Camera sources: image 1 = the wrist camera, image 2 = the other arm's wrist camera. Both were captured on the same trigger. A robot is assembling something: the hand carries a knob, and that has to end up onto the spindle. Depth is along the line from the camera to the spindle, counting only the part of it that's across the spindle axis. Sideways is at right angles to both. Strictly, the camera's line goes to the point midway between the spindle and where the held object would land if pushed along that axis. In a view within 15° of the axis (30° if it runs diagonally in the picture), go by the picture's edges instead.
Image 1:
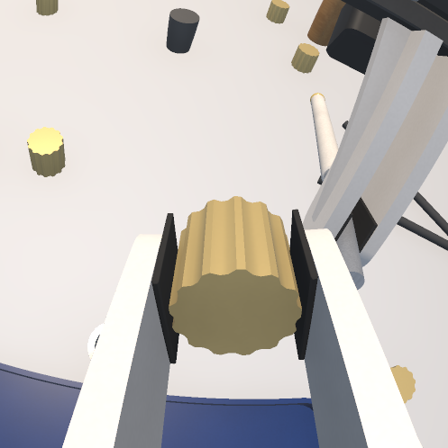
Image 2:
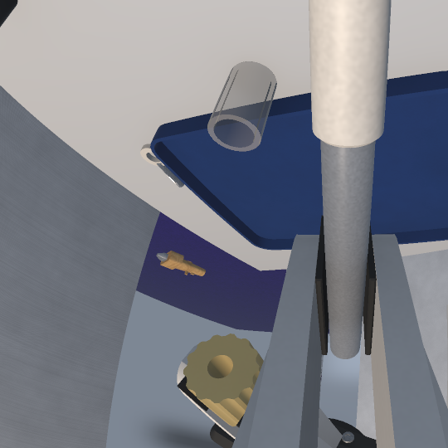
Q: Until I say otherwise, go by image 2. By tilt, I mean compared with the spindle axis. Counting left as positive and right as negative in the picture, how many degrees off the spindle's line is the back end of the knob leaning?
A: -7°
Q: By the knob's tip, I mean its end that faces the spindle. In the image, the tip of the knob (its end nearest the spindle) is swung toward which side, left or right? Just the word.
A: left
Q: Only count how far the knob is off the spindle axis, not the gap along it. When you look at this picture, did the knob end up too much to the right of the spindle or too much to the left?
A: left
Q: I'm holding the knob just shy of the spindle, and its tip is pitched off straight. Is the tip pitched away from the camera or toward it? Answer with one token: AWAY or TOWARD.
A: AWAY
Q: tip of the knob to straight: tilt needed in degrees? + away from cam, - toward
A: -7°
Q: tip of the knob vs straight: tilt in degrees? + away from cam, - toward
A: +7°
